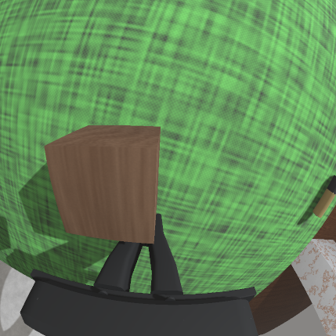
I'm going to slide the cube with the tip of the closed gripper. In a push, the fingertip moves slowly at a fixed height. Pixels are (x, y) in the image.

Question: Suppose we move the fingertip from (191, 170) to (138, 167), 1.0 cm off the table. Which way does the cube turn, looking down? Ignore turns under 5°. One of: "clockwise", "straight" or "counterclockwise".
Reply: straight

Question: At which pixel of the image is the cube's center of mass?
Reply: (113, 176)
